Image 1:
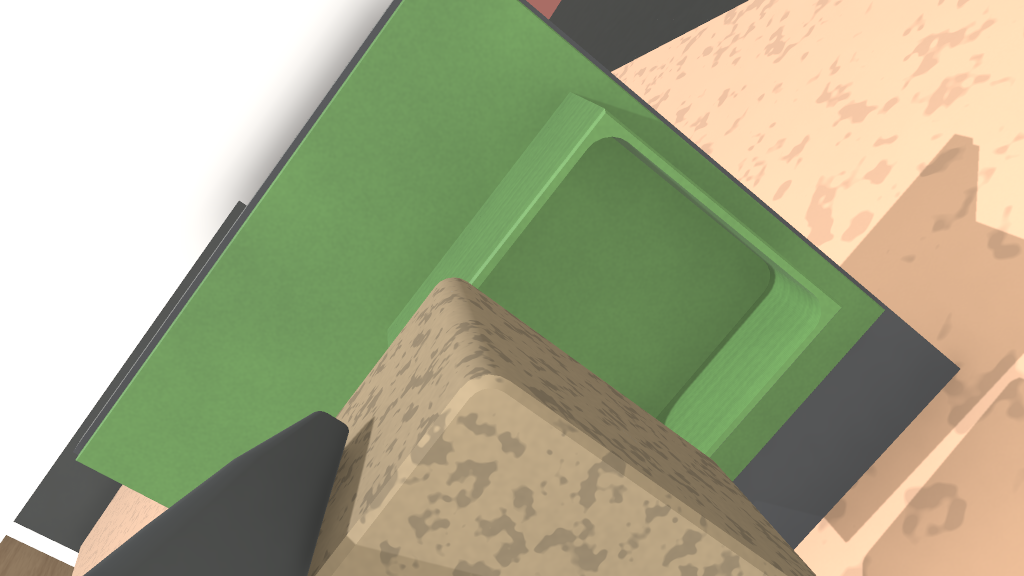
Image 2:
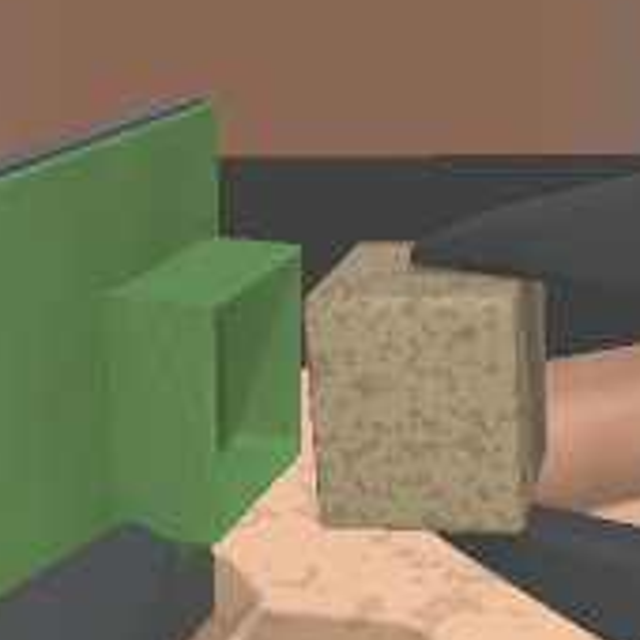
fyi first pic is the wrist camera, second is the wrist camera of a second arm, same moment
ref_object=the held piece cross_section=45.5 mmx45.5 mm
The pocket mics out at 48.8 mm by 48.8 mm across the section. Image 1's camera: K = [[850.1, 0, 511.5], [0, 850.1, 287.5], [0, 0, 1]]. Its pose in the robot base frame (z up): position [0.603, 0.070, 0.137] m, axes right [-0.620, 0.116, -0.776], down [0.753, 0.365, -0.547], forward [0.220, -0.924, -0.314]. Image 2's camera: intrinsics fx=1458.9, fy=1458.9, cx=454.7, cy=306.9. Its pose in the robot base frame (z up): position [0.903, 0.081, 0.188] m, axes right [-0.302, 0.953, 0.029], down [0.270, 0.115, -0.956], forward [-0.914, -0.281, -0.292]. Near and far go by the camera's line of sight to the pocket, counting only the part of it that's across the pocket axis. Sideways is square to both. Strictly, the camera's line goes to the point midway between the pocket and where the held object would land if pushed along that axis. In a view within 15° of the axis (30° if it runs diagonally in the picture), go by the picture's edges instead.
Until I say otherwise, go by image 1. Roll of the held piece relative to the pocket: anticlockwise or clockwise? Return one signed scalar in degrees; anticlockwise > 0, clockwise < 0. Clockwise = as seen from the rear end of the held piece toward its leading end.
-1

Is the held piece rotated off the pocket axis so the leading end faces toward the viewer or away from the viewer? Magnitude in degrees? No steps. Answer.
away, 6°

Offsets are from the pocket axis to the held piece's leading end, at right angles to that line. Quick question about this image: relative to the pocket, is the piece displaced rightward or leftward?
It's displaced leftward.

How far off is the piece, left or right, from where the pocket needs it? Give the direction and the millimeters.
27.5 mm left

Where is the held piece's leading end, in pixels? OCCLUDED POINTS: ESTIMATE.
[483, 512]

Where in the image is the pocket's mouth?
[623, 345]

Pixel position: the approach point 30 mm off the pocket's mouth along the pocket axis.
[690, 438]

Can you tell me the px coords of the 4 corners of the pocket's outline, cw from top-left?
[606, 124], [831, 309], [638, 529], [404, 382]

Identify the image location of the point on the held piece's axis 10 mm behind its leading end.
[493, 552]

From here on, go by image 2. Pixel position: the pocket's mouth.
[261, 387]

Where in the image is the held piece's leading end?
[340, 378]

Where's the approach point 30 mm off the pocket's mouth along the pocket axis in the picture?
[392, 402]

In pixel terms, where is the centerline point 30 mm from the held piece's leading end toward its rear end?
[490, 380]

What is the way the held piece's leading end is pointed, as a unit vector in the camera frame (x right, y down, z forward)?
[-0.98, 0.00, 0.17]

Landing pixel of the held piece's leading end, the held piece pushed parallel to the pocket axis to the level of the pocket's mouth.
[217, 364]

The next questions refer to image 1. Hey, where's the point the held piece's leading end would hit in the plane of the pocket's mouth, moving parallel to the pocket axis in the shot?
[463, 417]

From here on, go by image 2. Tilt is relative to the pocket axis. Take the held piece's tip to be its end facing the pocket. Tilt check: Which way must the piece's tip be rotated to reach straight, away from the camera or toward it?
The tip must be rotated 3° away from the camera.

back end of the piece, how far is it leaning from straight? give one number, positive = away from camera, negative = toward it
+3°
